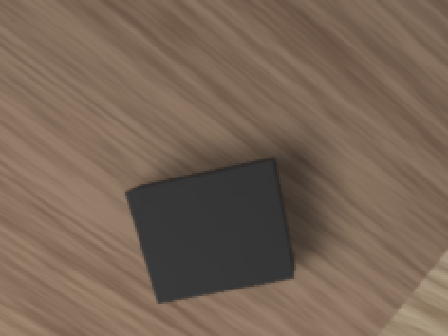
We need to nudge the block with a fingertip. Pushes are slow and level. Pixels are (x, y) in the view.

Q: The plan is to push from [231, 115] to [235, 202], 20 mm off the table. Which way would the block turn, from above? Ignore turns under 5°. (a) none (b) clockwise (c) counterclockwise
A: b
